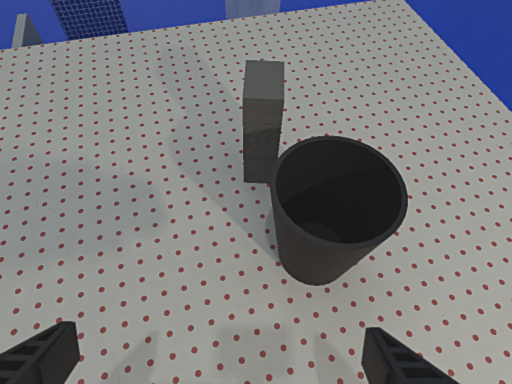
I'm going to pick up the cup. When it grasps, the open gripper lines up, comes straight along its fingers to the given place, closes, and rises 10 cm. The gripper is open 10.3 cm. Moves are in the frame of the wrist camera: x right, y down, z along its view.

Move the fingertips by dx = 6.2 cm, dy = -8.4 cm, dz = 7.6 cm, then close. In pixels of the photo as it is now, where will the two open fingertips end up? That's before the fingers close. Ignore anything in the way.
[253, 138] and [430, 142]

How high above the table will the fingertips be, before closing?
11.2 cm

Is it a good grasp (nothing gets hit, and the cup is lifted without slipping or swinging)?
No

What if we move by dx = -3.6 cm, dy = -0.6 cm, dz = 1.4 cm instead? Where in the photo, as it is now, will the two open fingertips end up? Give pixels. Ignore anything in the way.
[5, 310] and [263, 315]
